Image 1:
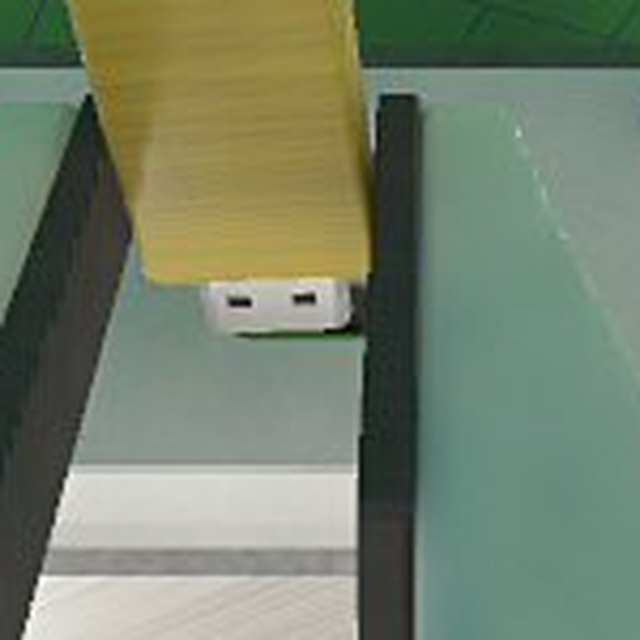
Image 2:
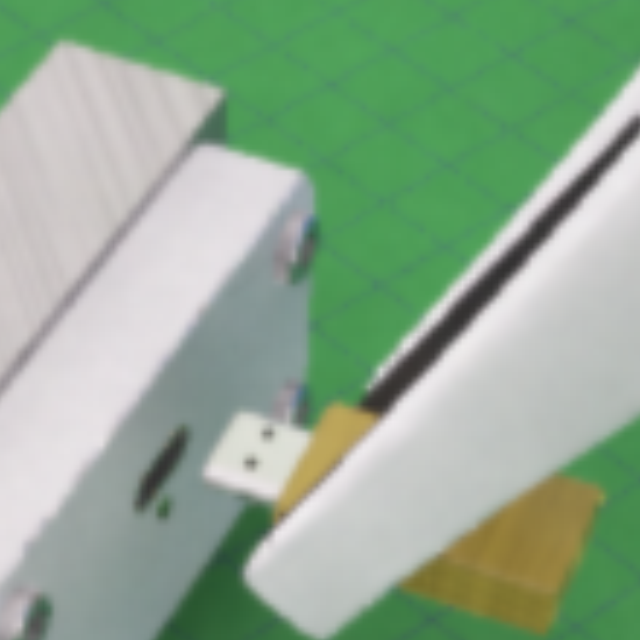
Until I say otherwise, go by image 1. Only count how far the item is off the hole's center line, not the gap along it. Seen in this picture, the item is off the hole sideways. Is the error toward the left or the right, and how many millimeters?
Toward the left, 1.5 mm

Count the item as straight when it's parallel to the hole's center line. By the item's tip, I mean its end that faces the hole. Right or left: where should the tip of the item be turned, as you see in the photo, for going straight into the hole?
left

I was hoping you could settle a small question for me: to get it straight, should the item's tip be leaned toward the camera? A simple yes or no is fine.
No

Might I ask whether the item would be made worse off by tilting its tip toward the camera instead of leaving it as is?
Yes

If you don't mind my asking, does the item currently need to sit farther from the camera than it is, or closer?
farther

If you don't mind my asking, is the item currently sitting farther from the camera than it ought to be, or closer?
closer
